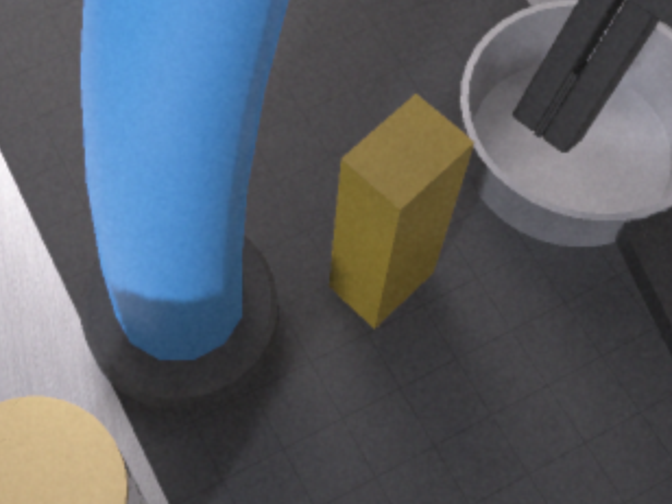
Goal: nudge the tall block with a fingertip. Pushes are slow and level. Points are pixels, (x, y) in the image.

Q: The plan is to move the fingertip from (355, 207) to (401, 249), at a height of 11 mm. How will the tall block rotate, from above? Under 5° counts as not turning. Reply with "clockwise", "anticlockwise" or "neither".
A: clockwise
